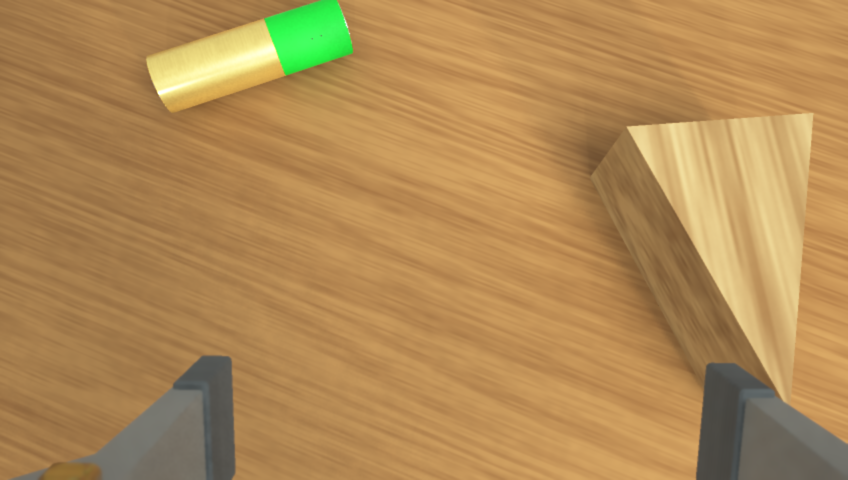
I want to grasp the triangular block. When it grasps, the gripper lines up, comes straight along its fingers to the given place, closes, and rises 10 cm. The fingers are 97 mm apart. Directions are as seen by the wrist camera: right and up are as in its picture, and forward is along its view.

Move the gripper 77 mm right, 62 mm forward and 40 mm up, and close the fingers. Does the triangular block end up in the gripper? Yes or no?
Yes
